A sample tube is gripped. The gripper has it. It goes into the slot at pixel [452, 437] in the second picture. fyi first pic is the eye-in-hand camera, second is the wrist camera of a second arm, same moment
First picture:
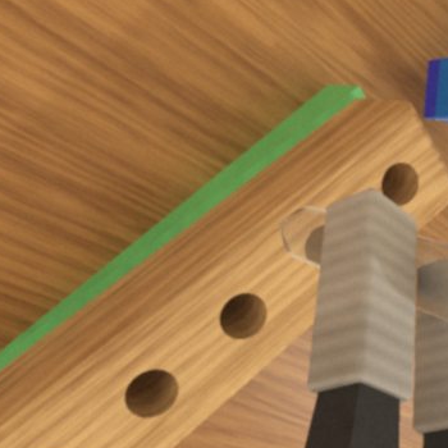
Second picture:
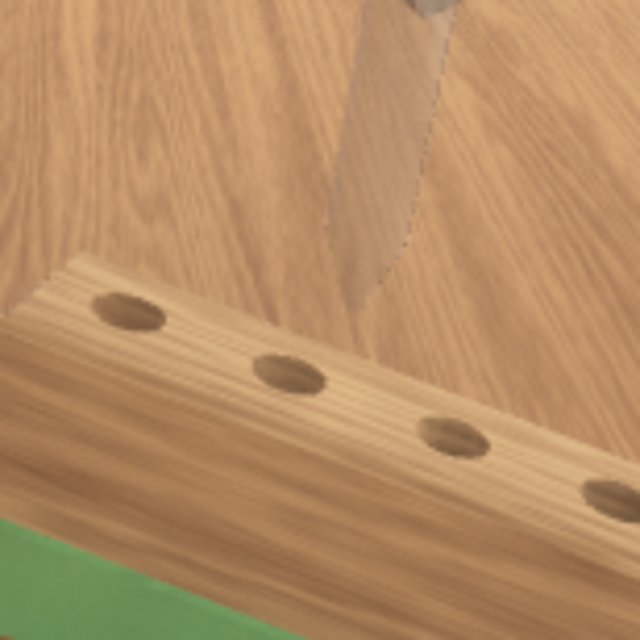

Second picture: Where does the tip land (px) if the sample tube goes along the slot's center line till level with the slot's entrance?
x=309, y=458
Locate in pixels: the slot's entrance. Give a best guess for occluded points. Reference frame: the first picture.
x=243, y=316
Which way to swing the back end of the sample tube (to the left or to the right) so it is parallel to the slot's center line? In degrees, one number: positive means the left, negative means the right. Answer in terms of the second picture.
-4.8
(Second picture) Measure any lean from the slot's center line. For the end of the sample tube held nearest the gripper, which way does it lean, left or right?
left
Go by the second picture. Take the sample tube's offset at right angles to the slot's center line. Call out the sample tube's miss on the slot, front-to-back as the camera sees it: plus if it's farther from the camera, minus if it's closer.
-17.2 mm
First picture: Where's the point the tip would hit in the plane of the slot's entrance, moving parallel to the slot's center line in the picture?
x=247, y=207
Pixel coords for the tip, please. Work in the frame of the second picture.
x=351, y=306
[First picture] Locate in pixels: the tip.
x=284, y=225
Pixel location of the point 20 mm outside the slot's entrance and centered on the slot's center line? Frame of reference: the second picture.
x=498, y=302
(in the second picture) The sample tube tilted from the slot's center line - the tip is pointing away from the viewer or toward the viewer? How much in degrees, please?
toward, 2.9 deg
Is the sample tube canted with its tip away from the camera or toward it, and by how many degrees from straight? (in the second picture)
Tip toward the camera, 2.9°
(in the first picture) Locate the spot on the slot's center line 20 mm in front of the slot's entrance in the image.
x=277, y=346
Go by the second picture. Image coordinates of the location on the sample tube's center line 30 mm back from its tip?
x=402, y=43
